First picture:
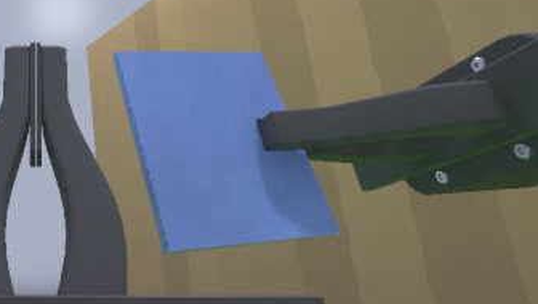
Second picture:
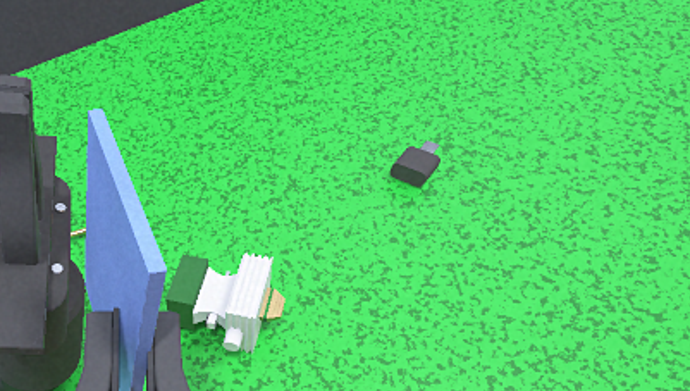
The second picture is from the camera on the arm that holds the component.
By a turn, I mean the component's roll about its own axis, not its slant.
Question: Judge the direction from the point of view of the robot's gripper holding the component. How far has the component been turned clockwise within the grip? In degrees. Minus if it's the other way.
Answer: 5

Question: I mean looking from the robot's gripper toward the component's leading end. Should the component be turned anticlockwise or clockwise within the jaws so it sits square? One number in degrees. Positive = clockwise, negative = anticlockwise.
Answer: -5
